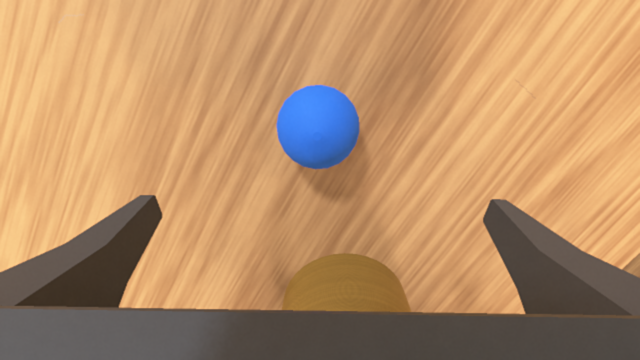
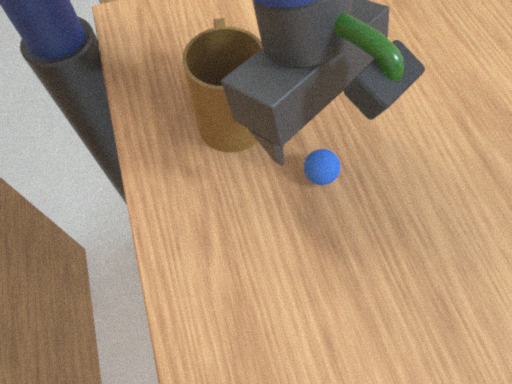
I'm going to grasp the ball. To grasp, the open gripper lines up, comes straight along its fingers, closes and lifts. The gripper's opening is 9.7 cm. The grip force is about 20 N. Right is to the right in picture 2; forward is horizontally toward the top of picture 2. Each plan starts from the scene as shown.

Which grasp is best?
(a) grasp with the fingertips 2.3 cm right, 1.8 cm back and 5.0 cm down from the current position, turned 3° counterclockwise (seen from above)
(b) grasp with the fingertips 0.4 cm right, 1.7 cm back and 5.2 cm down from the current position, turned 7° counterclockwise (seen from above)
(b)
